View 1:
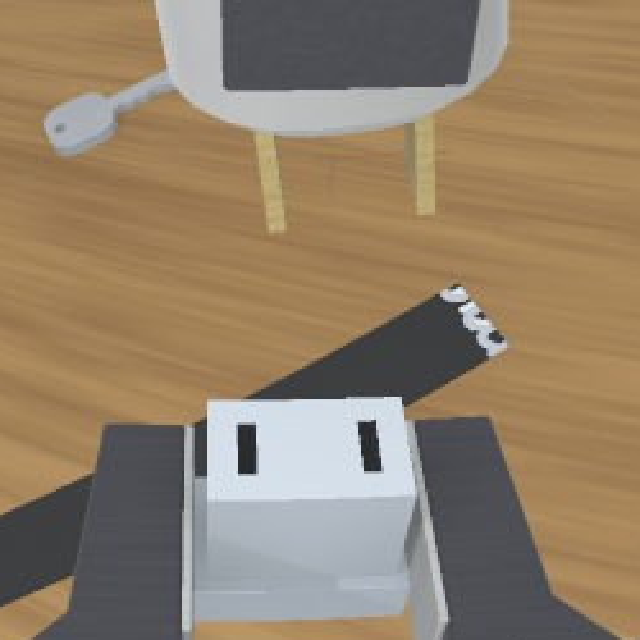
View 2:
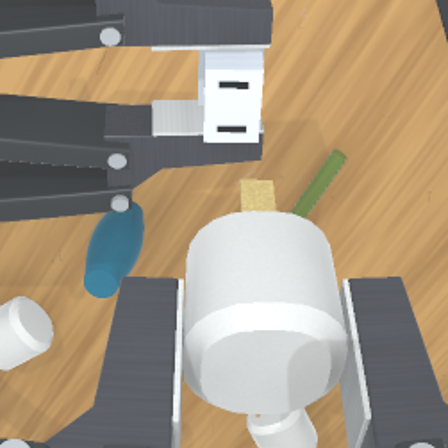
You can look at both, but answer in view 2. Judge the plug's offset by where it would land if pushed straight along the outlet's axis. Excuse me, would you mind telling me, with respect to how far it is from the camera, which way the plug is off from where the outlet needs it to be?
Too far from the camera

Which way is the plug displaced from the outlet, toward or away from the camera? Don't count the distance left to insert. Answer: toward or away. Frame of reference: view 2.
away

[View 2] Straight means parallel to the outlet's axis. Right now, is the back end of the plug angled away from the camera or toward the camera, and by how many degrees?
Toward the camera, 8 degrees

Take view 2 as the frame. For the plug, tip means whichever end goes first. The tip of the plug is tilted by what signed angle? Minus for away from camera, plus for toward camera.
-8°

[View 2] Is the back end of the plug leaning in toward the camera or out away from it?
toward

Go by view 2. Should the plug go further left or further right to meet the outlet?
left

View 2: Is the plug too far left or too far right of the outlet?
right

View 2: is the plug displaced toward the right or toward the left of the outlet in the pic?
toward the right
